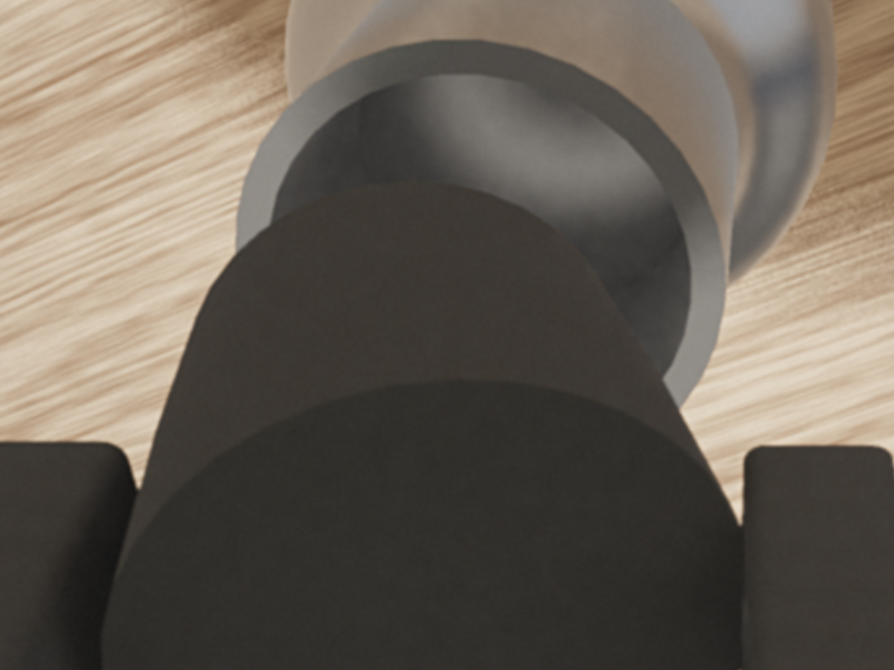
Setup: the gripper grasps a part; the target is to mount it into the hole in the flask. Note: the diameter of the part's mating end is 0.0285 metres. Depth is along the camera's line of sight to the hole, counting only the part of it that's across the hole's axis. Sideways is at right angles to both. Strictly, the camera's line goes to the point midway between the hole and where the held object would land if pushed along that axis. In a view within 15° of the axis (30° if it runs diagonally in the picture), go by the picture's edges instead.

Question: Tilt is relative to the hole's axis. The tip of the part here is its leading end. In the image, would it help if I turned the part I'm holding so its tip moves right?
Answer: Yes
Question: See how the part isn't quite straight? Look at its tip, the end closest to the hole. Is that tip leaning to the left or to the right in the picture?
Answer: Left
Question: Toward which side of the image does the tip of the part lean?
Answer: Left
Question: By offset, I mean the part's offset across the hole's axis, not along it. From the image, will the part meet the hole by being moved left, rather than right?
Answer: No
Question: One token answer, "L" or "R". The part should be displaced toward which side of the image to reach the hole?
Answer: R
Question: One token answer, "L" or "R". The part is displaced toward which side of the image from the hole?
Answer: L
